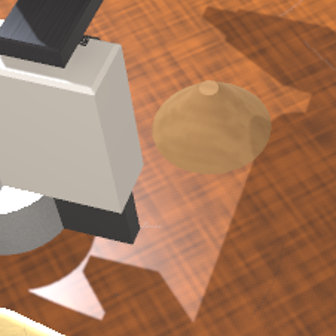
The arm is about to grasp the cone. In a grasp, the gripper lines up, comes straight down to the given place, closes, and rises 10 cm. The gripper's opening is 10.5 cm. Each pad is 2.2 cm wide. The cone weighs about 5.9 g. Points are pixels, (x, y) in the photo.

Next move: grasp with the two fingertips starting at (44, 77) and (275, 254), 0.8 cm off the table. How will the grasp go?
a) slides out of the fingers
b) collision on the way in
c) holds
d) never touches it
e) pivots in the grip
d
